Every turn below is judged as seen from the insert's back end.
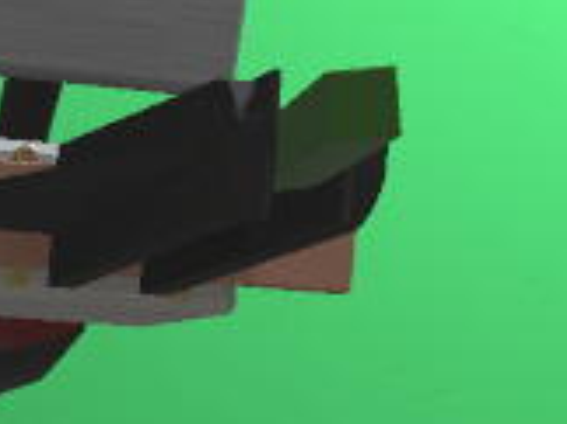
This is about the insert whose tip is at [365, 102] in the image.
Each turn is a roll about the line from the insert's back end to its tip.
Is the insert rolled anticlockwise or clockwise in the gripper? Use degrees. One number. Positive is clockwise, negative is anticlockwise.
+9
